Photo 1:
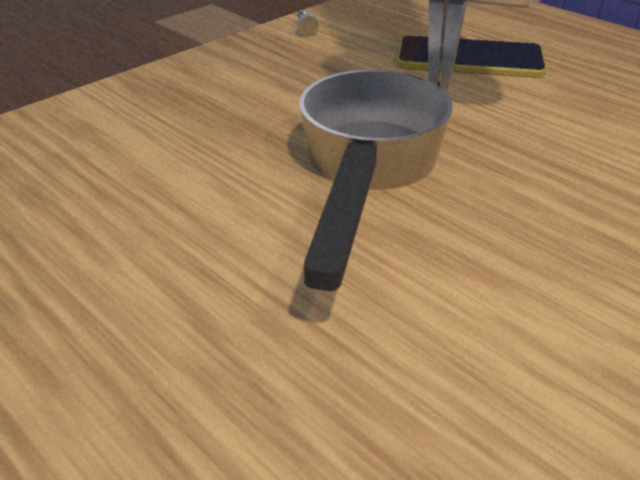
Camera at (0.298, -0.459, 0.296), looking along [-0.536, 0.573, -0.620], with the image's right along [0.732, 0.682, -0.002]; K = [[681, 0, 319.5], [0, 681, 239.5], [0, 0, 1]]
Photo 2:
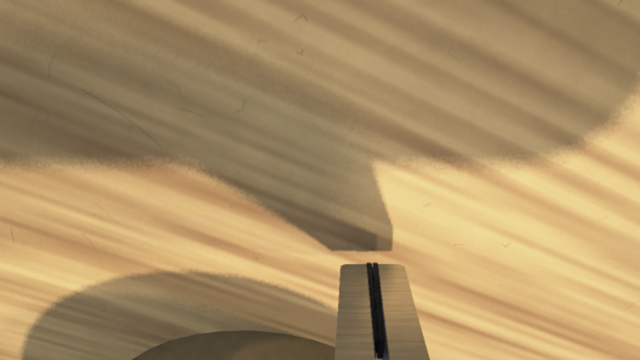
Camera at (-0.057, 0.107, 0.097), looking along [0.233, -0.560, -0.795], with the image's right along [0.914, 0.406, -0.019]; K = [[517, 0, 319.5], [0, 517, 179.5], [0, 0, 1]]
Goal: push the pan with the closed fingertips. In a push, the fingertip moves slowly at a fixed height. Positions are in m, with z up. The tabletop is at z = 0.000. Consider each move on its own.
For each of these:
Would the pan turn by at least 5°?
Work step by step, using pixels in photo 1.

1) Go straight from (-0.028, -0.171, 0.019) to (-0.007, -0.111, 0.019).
Center of mass: (371, 142)
Path: (264, 172) to (339, 151)
Looking along the push, its line passes 0.001 m right of the center of mass.
That leaves almost no lever to turn it.
Answer: No.

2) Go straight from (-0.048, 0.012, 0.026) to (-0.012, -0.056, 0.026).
Center of mass: (371, 142)
Path: (395, 77) to (379, 116)
The line of the push goes through the center of mass.
That leaves almost no lever to turn it.
Answer: No.

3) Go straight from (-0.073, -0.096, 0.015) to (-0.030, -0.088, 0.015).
Center of mass: (371, 142)
Path: (293, 121) to (337, 135)
Looking along the push, its line passes 0.001 m left of the center of mass.
That leaves almost no lever to turn it.
Answer: No.
